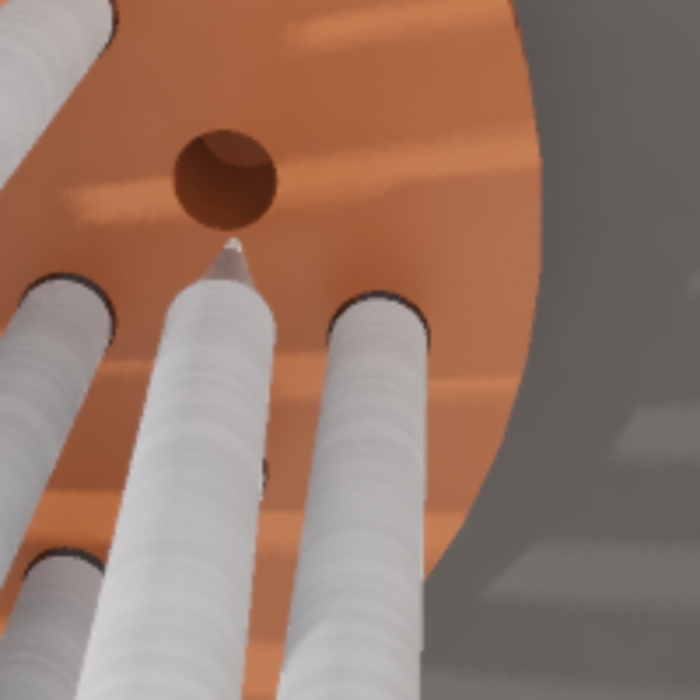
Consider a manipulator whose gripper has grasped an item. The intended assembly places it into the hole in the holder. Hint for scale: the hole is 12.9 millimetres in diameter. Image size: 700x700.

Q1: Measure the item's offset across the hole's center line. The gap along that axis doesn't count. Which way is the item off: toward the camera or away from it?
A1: Away from the camera, 7 mm.
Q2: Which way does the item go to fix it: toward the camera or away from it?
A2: Toward the camera, 7 mm.
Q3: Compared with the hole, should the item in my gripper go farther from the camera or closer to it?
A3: It should go closer to the camera.
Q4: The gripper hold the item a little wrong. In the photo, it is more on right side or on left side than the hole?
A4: Right side
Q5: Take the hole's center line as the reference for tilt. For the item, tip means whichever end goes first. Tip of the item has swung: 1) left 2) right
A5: 1
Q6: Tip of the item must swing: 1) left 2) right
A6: 2
